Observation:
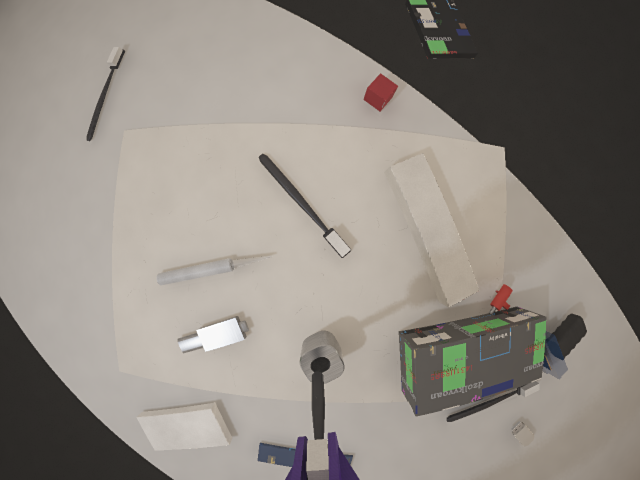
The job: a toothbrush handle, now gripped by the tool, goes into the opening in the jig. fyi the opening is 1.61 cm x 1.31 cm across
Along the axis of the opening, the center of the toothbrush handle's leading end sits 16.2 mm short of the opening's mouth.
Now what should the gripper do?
Roll the toothbrush handle 23.0 deg counterclockwise, as seen from its back end. Then guide it straight in.
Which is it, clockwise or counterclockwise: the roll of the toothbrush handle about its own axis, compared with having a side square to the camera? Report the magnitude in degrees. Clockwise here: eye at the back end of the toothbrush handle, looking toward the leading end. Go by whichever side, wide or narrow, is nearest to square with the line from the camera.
Counterclockwise, 4.7 deg
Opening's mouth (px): (320, 365)
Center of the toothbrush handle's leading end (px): (317, 373)
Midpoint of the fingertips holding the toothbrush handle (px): (319, 442)
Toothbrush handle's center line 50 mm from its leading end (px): (318, 410)
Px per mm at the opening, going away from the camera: 1.1
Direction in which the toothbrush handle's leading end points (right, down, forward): [-0.02, -0.04, 1.00]
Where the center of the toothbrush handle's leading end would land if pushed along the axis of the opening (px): (317, 364)
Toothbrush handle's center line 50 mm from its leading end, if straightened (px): (317, 408)
